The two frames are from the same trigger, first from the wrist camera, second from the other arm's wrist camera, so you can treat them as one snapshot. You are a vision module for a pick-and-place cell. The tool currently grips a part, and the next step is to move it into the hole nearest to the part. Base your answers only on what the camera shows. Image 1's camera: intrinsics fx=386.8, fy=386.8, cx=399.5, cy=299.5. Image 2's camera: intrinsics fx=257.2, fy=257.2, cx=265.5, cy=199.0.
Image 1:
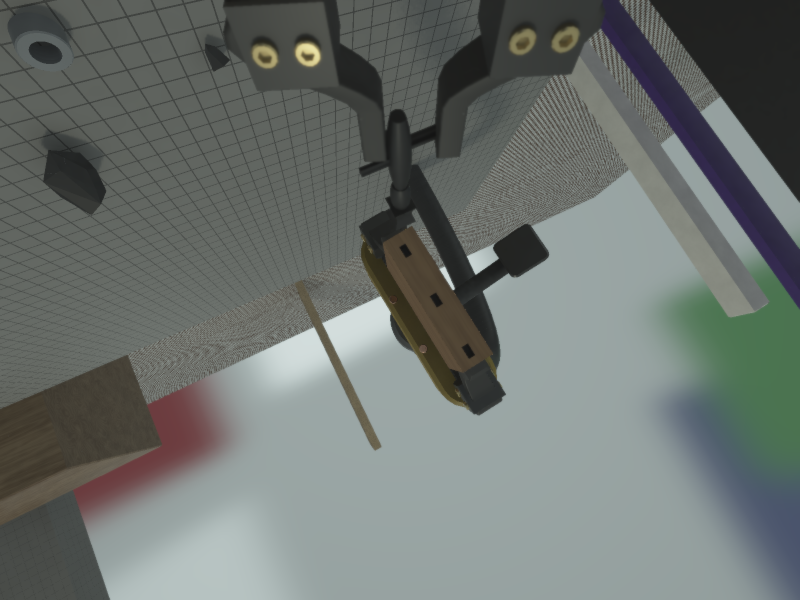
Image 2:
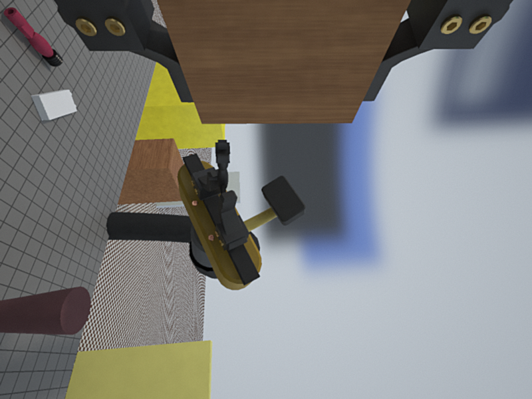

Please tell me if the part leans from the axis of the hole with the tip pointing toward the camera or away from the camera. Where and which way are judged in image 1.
toward

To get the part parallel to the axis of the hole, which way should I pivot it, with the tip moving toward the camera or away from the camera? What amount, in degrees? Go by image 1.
away, 9°

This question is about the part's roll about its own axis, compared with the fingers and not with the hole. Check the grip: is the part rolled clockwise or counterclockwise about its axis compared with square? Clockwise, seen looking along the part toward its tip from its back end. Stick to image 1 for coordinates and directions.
counterclockwise

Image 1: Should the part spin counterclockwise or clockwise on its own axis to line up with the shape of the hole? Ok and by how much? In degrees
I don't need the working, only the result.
counterclockwise, 5°

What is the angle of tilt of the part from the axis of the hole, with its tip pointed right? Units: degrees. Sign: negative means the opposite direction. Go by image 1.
1

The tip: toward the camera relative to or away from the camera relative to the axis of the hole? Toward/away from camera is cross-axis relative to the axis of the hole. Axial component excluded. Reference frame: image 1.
away
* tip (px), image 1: (401, 224)
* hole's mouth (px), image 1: (405, 250)
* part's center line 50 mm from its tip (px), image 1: (398, 131)
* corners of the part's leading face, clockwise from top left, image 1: (395, 220), (401, 218), (407, 228), (401, 231)
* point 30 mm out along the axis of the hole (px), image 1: (406, 229)
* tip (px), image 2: (222, 141)
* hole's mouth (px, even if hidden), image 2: (221, 108)
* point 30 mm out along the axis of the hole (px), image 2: (230, 145)
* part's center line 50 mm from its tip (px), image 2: (223, 185)
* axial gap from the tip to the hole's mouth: 25.6 mm
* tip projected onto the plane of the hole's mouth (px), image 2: (213, 109)
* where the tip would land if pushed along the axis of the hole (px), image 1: (401, 243)

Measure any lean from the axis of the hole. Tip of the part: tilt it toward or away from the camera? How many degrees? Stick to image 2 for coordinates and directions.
Toward, 2°

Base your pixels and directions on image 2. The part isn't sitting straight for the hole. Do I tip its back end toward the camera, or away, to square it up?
Away
